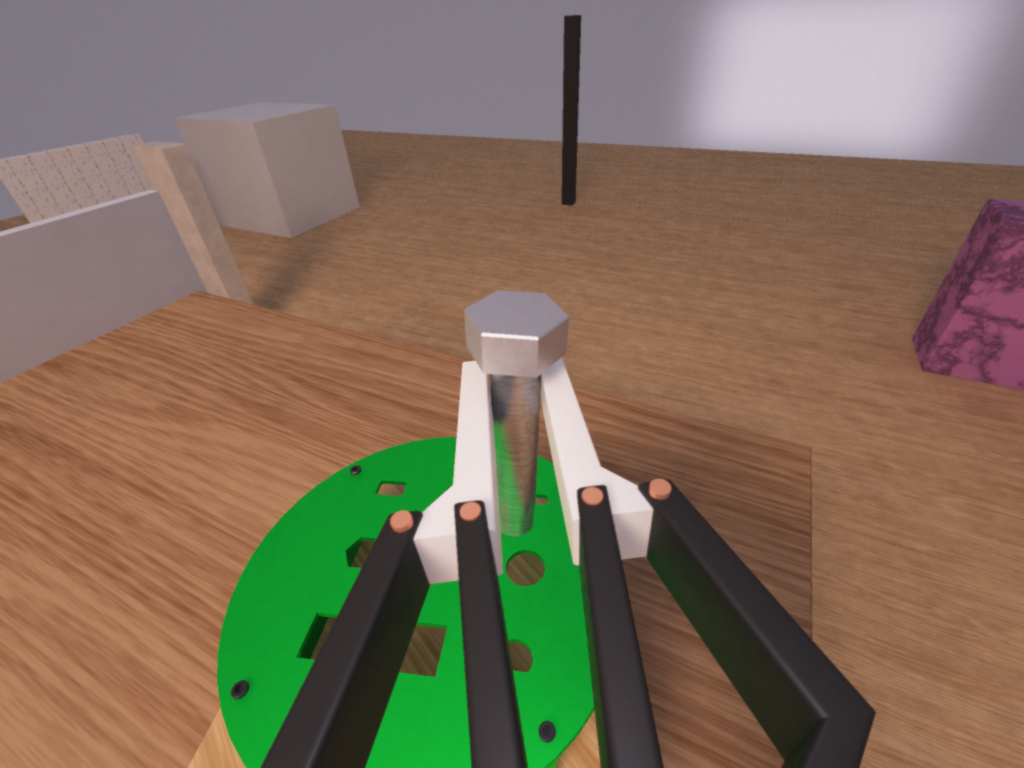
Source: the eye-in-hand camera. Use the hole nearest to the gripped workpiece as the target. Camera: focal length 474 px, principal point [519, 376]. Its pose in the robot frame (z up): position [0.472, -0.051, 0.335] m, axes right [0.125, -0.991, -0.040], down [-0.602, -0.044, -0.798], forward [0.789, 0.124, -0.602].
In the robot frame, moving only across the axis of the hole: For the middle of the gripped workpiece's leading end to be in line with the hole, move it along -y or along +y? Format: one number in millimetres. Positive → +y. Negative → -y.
-2.2
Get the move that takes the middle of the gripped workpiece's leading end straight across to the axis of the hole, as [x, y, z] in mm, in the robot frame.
[5.5, -2.2, 0.0]
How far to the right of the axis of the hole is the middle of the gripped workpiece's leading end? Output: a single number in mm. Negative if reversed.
-3.2
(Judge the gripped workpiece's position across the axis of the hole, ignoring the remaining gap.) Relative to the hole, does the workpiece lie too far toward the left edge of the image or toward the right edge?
It lies too far toward the left edge.
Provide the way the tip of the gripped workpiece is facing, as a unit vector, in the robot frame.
[-0.01, 0.05, -1.00]
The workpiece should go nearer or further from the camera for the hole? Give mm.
Further, 5.0 mm.
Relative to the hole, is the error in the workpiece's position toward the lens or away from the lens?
Toward the lens
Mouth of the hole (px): [525, 567]
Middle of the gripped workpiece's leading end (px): [515, 519]
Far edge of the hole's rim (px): [524, 550]
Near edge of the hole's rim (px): [526, 586]
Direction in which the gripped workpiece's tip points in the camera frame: [-0.01, 0.80, 0.60]
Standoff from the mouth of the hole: 44.1 mm
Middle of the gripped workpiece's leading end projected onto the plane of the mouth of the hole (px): [519, 578]
